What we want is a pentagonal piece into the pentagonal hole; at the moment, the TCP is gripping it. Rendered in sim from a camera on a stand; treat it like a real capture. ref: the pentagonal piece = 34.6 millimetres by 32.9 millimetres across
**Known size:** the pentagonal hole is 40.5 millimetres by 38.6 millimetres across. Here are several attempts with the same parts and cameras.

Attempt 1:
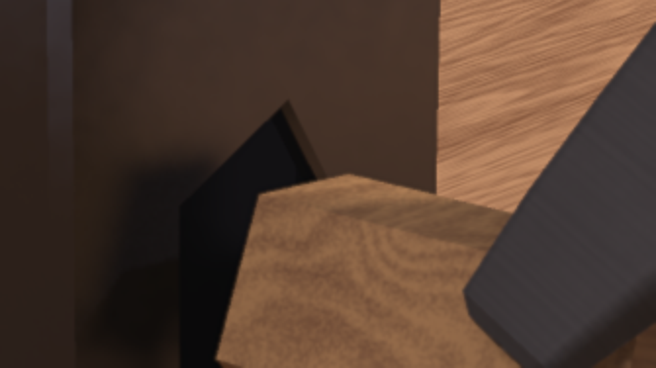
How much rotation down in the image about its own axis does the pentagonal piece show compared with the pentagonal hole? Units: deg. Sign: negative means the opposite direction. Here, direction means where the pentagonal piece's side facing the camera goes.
-26
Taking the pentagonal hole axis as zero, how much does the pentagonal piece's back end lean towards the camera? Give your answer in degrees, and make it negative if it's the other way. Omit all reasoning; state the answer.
0
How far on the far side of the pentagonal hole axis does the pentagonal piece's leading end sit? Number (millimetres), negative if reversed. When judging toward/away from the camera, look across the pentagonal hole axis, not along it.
-6.3
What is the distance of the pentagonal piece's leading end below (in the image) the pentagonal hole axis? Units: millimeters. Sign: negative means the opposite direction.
2.7
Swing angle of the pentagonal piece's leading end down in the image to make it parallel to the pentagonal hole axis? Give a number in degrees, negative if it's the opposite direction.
0
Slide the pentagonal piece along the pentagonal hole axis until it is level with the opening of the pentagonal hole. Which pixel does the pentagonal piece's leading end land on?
(229, 276)
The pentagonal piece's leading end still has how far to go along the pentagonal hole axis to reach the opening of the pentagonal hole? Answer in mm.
10.2 mm

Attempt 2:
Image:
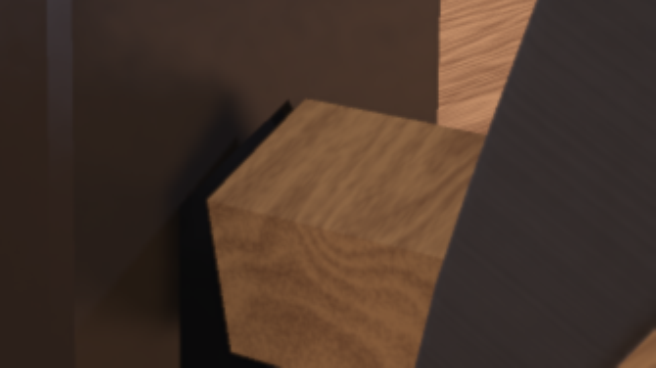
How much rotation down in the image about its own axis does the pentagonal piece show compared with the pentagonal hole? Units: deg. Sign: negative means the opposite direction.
7
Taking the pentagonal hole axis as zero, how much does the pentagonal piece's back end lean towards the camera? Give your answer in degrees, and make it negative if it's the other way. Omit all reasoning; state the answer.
10
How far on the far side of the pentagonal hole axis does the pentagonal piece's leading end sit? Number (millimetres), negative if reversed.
-3.2
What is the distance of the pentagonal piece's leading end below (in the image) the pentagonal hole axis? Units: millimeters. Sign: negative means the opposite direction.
-4.9
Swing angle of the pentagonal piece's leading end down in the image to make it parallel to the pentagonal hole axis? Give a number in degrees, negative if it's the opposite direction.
0
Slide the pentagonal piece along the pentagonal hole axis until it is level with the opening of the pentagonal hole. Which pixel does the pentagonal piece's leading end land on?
(254, 224)
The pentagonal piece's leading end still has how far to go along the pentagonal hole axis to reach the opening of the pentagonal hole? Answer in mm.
6.4 mm

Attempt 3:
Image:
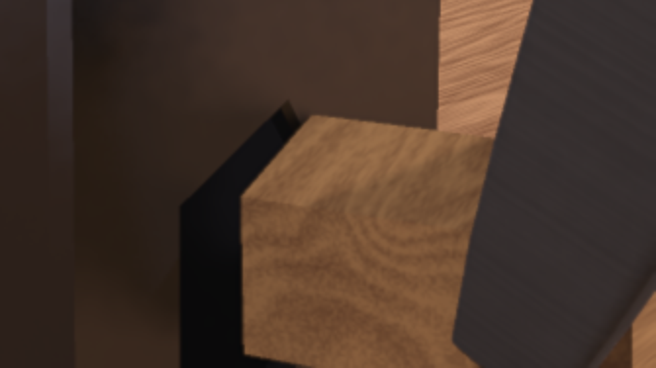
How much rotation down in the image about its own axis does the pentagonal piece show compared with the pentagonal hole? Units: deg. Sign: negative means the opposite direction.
-3
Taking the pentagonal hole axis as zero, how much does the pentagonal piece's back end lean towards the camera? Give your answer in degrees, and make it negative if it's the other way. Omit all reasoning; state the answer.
-4
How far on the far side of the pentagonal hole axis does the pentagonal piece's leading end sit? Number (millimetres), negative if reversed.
5.2
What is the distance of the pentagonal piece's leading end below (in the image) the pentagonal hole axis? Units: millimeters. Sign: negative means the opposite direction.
-3.3
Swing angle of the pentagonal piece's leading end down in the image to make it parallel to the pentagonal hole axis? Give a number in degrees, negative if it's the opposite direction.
-5
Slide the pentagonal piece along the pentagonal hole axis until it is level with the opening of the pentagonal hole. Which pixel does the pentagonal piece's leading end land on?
(283, 244)
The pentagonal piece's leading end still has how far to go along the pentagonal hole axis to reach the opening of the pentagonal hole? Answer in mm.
1.9 mm
